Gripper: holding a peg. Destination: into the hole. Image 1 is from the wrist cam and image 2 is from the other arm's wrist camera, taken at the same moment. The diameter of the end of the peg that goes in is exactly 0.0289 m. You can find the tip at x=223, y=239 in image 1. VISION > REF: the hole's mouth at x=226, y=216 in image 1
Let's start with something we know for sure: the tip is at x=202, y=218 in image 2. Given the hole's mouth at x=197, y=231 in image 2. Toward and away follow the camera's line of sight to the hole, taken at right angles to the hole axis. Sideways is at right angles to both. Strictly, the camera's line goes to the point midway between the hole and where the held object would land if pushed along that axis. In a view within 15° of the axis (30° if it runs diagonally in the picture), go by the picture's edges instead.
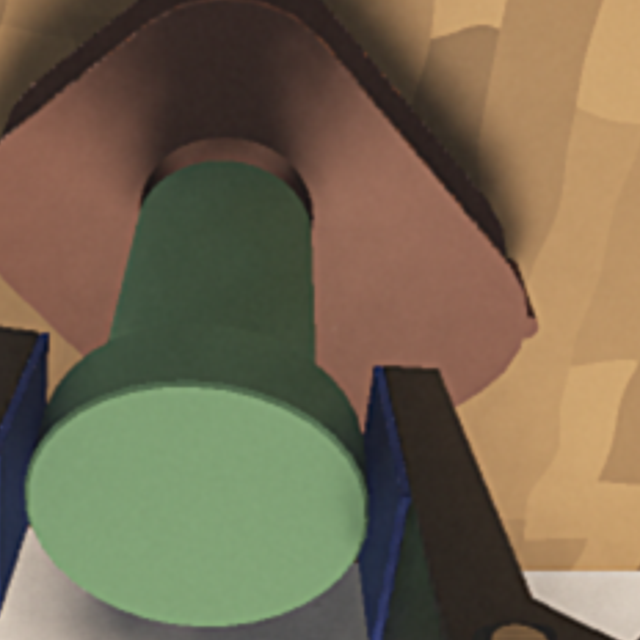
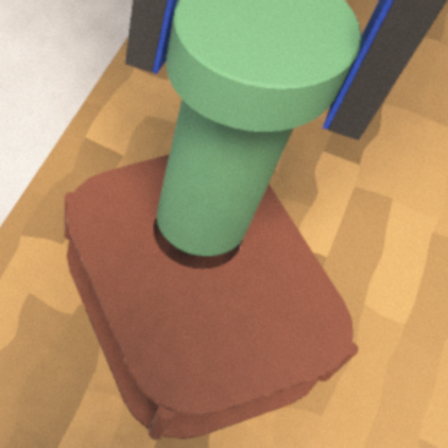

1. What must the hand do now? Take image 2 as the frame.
It's lined up and straight, so push it straight in.
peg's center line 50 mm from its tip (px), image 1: x=203, y=432
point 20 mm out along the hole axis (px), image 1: x=220, y=278
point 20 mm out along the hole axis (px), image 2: x=211, y=190
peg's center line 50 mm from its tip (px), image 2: x=246, y=85
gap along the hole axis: 7.2 mm
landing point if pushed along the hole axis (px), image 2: x=197, y=231
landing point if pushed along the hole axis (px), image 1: x=225, y=217

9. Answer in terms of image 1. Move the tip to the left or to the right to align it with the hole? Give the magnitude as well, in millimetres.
0.0 mm
